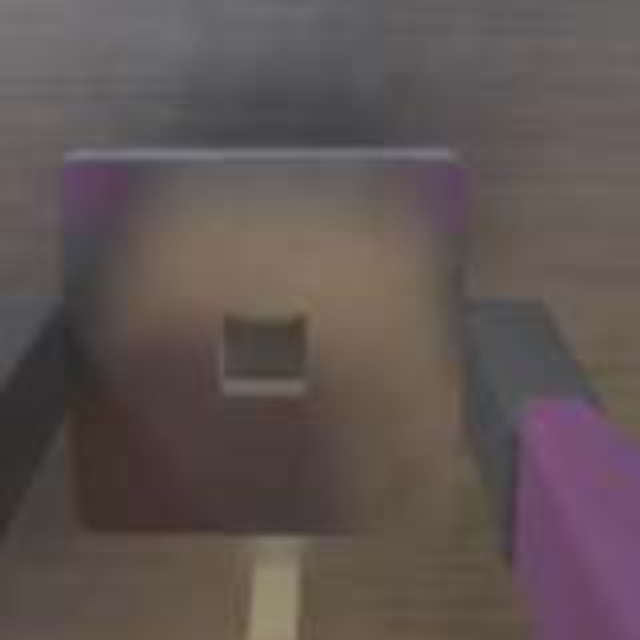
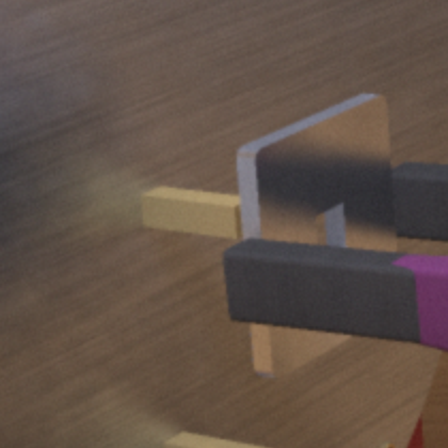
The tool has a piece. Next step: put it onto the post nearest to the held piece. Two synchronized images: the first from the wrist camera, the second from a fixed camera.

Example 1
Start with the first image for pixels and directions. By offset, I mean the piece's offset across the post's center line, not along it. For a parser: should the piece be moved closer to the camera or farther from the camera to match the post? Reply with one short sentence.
It should be moved closer to the camera.
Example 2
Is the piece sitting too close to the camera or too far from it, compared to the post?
Too far
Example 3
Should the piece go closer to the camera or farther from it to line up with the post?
Closer
